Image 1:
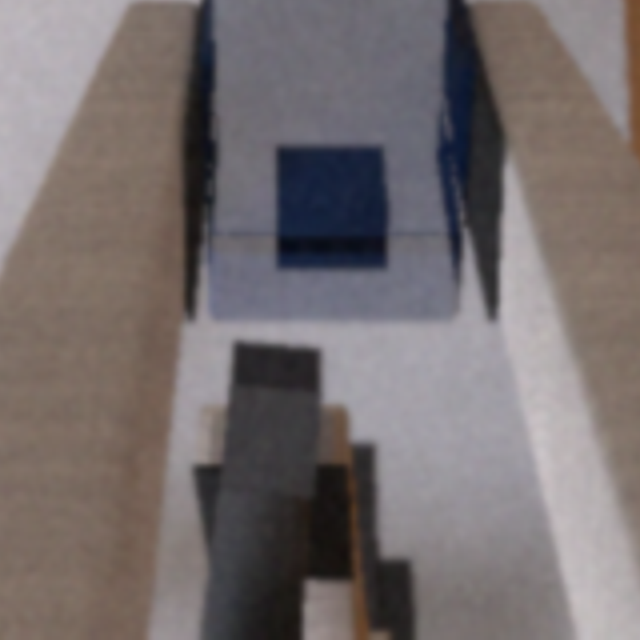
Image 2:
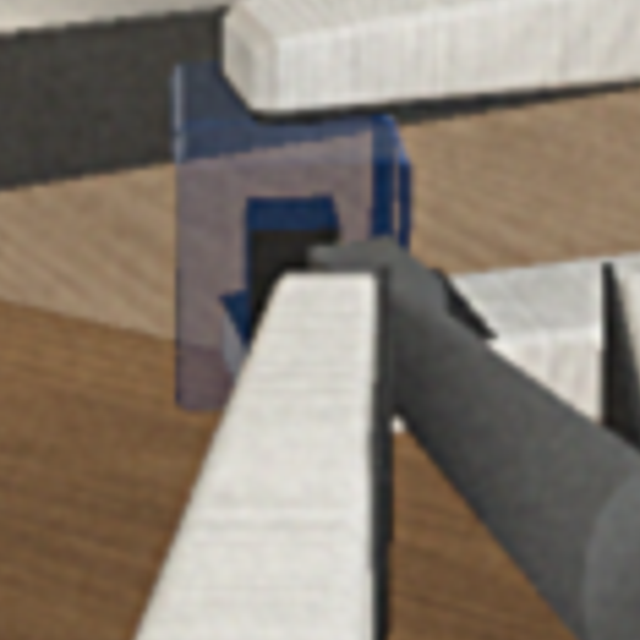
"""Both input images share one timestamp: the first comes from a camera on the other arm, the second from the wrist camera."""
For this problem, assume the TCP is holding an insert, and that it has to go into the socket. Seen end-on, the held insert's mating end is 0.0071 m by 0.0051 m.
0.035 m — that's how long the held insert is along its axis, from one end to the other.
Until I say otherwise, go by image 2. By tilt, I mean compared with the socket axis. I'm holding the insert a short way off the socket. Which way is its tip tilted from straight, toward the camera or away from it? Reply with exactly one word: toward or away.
away

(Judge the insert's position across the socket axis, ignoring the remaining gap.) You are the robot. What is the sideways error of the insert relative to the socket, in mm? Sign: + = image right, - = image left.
+3.2 mm

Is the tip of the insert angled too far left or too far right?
Too far left

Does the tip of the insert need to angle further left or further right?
Further right

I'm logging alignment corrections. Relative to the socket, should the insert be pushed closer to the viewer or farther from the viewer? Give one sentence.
It should be pushed farther from the viewer.

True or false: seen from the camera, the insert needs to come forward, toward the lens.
False

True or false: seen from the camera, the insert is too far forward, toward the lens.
True
